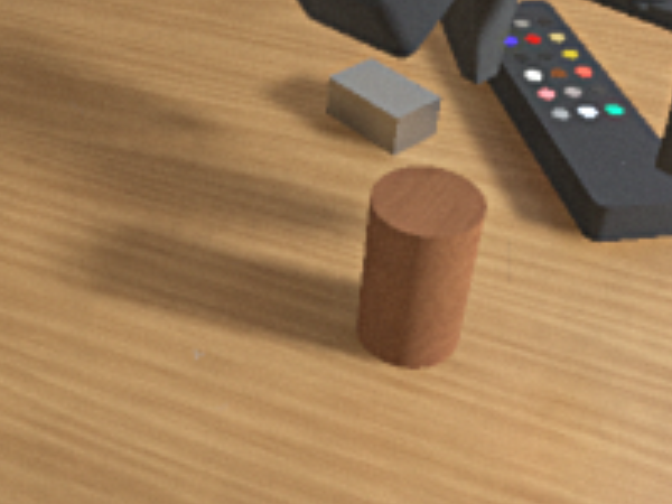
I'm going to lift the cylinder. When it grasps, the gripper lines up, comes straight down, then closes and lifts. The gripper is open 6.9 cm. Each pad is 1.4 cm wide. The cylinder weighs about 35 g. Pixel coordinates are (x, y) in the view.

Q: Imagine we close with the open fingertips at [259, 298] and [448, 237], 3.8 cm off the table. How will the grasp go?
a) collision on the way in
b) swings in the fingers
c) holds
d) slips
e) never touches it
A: a
